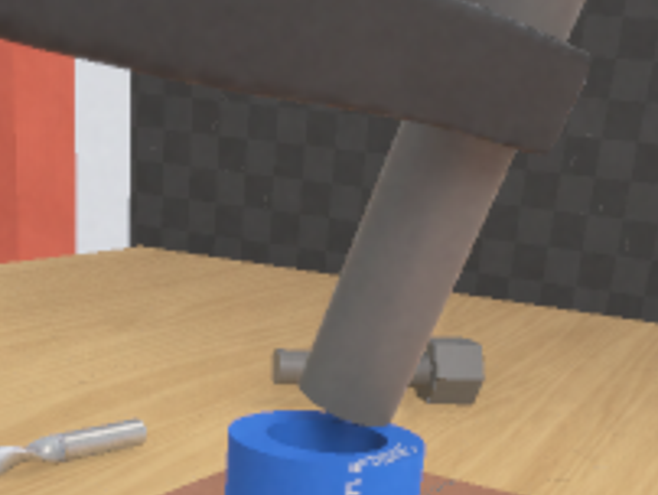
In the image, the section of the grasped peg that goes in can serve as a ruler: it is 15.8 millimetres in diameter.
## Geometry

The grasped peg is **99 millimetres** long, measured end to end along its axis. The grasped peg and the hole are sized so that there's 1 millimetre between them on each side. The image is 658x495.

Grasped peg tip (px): [345, 400]
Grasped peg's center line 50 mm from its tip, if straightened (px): [380, 36]
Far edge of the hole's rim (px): [329, 420]
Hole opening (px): [327, 435]
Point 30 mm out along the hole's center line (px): [346, 218]
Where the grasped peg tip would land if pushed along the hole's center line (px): [343, 417]
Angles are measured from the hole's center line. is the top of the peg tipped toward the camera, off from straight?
yes
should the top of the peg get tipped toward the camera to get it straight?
no
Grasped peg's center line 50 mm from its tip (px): [488, 66]
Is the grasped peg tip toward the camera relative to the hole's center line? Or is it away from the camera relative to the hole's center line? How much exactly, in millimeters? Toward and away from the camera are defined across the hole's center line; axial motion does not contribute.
Away, 12.0 mm
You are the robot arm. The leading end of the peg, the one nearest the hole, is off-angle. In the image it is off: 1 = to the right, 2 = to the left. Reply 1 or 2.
2
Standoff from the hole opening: 2.7 mm
